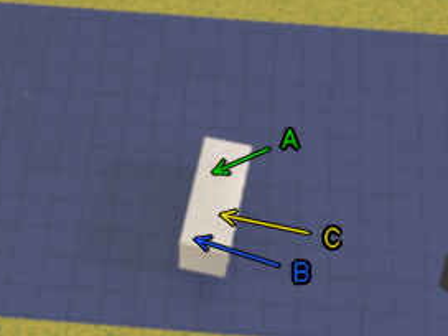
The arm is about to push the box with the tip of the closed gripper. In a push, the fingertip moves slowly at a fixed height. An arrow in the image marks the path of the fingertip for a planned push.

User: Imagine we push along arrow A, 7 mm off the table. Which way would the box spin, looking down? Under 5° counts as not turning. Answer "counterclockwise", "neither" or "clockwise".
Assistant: counterclockwise
